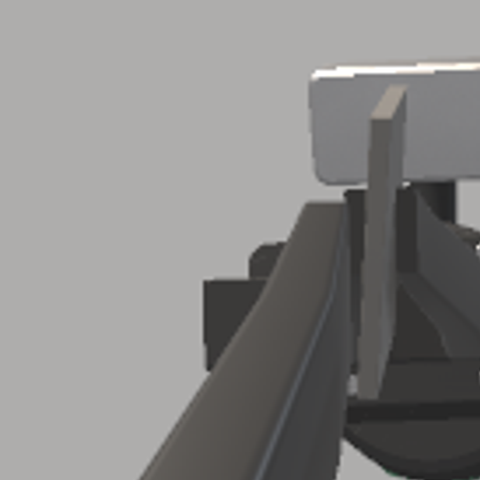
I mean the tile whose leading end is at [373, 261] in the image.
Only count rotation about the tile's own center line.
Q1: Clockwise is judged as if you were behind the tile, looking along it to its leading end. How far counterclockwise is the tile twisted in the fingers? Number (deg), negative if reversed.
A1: +6

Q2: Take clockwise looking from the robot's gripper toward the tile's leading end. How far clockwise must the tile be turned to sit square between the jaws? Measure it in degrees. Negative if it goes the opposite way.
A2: +6
